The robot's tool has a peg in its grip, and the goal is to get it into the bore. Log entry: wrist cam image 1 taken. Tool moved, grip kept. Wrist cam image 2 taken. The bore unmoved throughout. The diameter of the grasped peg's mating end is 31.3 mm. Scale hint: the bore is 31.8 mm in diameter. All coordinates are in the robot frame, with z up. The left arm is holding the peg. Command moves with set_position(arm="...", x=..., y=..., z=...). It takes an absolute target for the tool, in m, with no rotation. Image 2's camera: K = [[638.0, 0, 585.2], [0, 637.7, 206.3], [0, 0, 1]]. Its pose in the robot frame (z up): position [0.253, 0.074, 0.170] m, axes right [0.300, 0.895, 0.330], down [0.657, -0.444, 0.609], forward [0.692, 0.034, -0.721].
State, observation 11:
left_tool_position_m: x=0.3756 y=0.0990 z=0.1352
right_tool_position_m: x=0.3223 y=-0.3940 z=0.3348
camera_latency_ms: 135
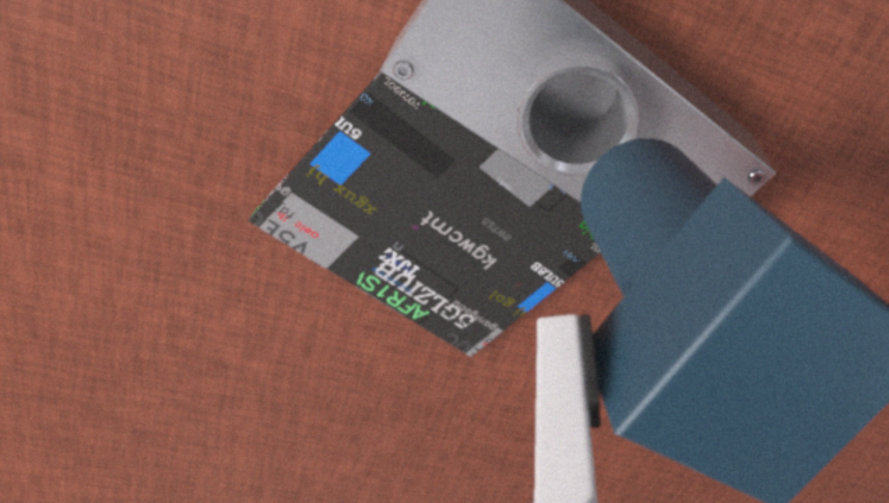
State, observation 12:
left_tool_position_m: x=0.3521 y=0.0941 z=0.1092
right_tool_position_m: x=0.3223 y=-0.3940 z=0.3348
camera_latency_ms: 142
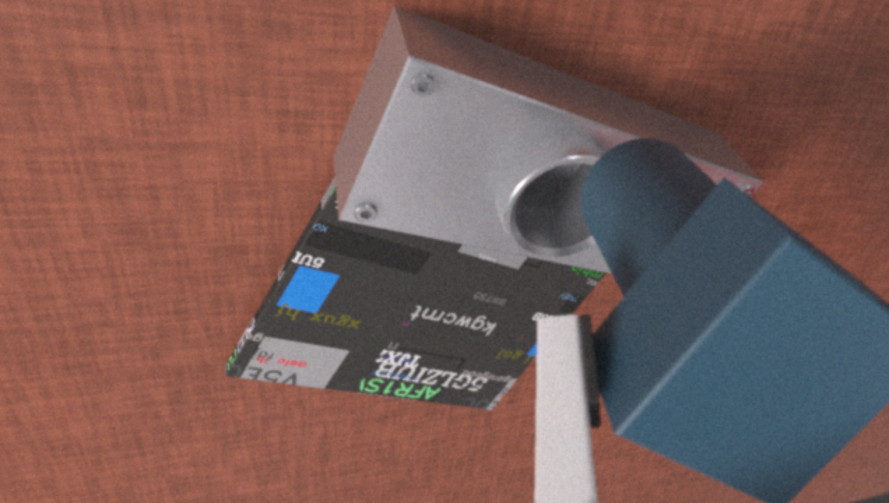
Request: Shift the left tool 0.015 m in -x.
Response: set_position(arm="left", x=0.3371, y=0.0941, z=0.1092)
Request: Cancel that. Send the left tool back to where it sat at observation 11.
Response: set_position(arm="left", x=0.3756, y=0.0990, z=0.1352)
